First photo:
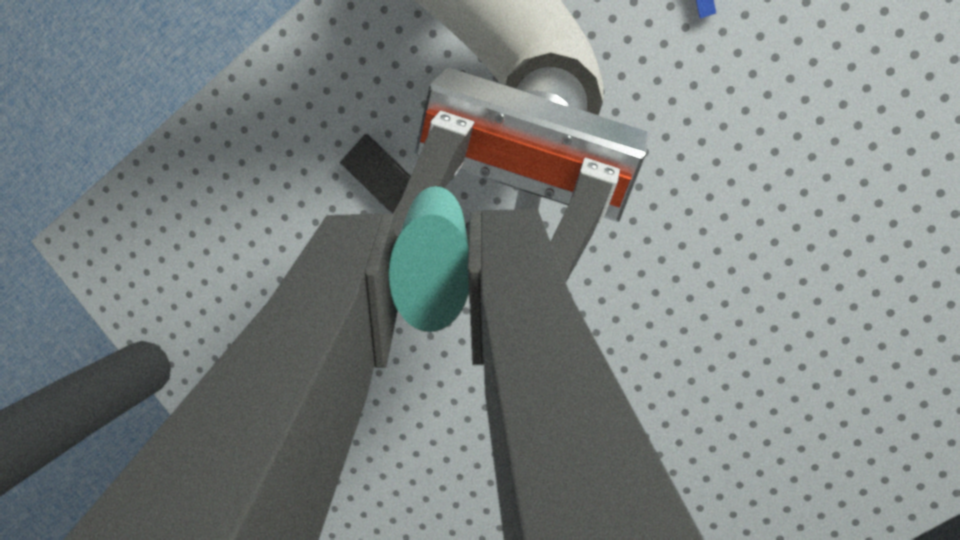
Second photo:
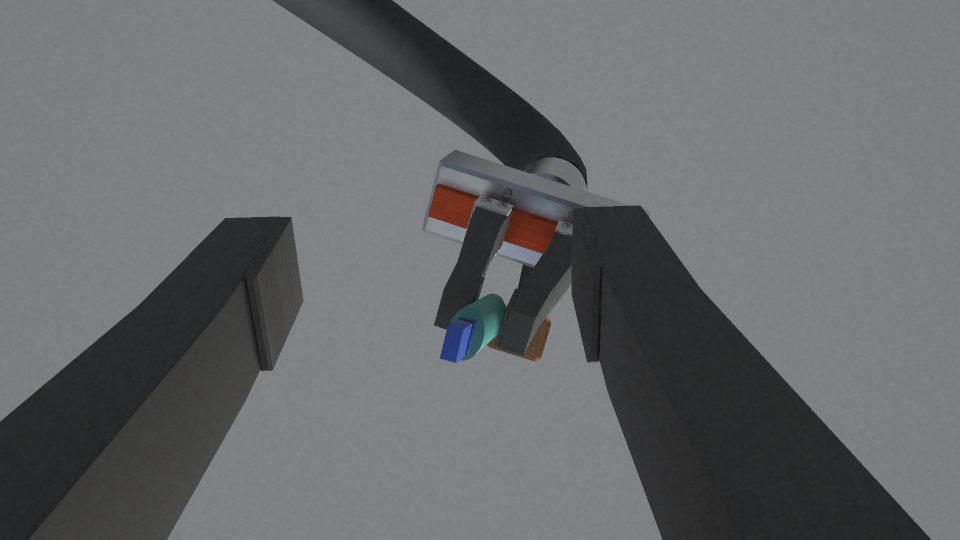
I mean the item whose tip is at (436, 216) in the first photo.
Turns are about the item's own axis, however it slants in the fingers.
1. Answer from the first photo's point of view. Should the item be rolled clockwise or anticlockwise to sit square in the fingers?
anticlockwise
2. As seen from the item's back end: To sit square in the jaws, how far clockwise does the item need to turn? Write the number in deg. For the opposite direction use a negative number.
-4
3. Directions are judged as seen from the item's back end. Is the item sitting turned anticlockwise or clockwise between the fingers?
clockwise
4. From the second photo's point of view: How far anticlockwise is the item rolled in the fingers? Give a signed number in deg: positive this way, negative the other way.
+4
